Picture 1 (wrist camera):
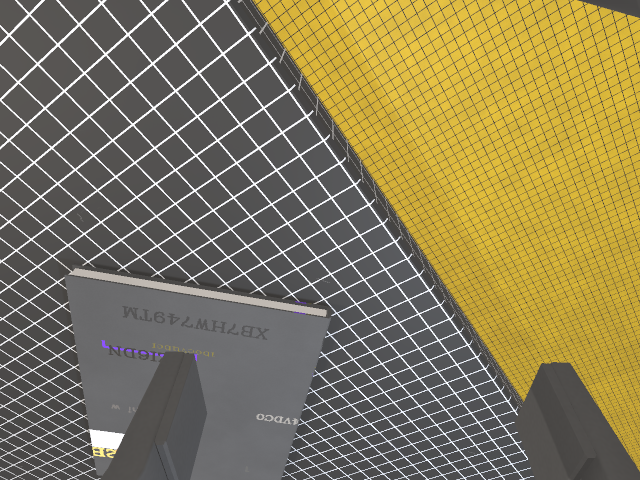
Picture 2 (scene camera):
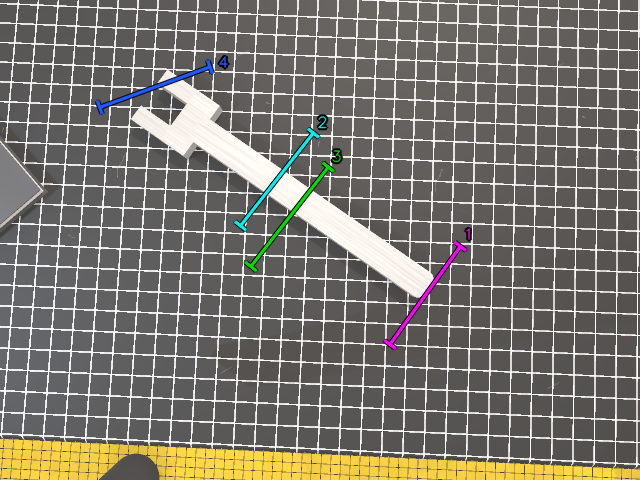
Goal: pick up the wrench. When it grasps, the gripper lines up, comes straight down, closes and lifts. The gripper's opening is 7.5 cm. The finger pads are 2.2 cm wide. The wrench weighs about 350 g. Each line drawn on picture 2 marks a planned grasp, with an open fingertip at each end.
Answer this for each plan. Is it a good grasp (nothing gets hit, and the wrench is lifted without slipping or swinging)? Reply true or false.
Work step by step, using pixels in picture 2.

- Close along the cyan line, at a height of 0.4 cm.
Open fingertips: (240, 225) and (313, 133)
Way in: clear.
The fingers overlap it by 0.6 cm from their tips.
Width at the pads: 1.7 cm
Once gripped, the pads press on it head-on.
Weight: about 350 g
Center of mass: (274, 182), 0.0 cm horizontally from the middle of where it's gripped
The pads can hold that.
Answer: true
